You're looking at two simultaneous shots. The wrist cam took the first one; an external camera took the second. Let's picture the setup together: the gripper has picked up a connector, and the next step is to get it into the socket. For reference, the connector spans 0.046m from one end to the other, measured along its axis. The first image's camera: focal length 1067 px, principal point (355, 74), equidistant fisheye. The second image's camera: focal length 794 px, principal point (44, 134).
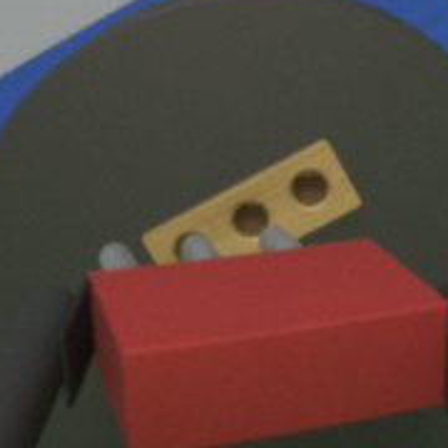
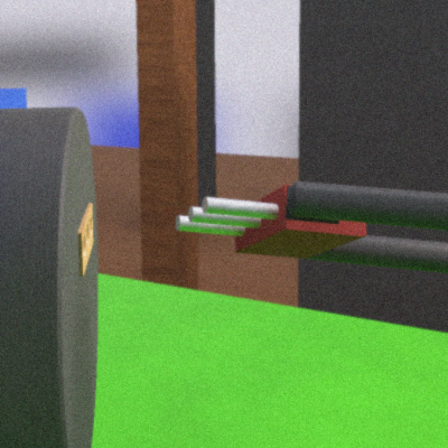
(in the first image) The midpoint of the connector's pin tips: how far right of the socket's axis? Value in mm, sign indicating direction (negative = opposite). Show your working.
Tip at (195, 249), socket at (250, 221)
Gap along the axis ≈ 31.7 mm
Pushed straight in, it lands at (208, 192)
Its miss has a component of 45.8 px left
Scale that way ≈ 5.67 px/mm
Offset = 45.8 / 5.67 = 8.1 mm
Final answer: -8.1

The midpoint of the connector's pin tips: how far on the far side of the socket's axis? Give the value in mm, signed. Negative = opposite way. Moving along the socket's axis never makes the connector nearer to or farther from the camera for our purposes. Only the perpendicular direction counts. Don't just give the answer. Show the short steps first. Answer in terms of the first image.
The first image: tip at (195, 249), socket at (250, 221)
The second image: tip at (190, 214), socket at (88, 237)
Let g be the gap along the axis, d the offset away from the first image's camera, and s the offset to the right in the first image
s ≈ -8.1 mm
In the first image it looks 4.8 mm out along the axis: 0.29 g + 0.95 d + 0.07 s = 4.8
In the second image it looks 31.0 mm out along the axis: 1.0 g - 0.03 d + 0.08 s = 31.0
Solving: g = 31.5 mm, d = -4.0 mm
Final answer: -4.0

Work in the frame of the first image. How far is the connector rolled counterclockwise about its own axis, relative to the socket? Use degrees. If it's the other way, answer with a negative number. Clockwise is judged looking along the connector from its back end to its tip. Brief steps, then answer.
Across its tip, its midline runs from (100, 259) to (287, 238)
Matched to the socket, that would run from (114, 300) to (276, 197)
So it's rolled about 27° clockwise
Final answer: -27

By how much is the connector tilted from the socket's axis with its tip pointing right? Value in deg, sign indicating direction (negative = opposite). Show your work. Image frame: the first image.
Tip at (195, 249)
30 mm back along its center line: (253, 327)
If it were straight, that would be at (177, 327)
The difference has a component of 74.6 px right
At about 8.28 px/mm, that's 74.6 / 8.28 = 9.0 mm
Its back end leans asin(9.0 / 30) = 17° that way, so its tip points left
Final answer: -17
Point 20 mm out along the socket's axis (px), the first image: (247, 258)
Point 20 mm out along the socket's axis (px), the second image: (152, 237)
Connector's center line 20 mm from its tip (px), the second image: (253, 220)
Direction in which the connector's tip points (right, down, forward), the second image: [-0.99, -0.10, -0.14]
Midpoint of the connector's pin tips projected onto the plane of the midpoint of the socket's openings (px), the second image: (86, 214)
